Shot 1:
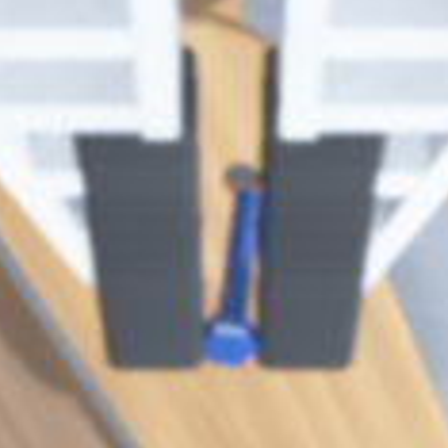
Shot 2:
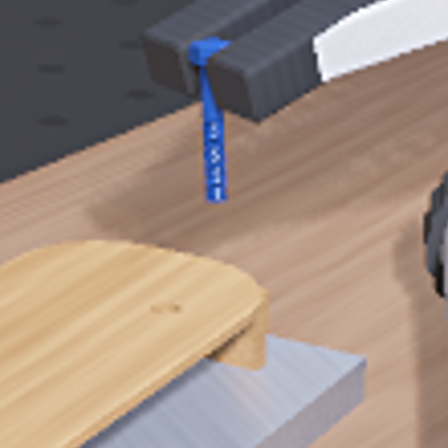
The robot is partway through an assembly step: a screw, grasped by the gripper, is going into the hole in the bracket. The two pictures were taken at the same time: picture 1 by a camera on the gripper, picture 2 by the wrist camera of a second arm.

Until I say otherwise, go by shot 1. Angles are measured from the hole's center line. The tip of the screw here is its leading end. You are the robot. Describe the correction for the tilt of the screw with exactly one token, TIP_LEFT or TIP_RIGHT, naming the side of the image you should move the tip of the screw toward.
TIP_LEFT
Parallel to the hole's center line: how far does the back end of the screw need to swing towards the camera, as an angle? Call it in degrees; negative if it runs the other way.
+0.7
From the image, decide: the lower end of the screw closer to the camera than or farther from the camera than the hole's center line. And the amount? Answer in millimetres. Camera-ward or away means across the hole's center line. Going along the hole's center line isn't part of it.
Closer, 8.0 mm
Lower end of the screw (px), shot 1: [247, 198]
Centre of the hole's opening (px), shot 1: [240, 179]
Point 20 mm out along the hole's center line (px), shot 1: [240, 301]
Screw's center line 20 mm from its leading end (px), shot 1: [229, 336]
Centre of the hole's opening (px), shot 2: [165, 308]
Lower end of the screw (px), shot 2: [216, 199]
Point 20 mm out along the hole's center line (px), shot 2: [168, 170]
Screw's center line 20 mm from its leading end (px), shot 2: [210, 55]
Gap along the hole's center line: 14.3 mm
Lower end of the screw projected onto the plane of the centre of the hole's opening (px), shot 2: [213, 297]
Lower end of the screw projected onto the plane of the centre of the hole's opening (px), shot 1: [246, 112]
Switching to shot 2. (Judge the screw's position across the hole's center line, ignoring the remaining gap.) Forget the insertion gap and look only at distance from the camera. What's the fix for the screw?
Move it toward the camera.
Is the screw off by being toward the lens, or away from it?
Away from the lens, 4.6 mm.
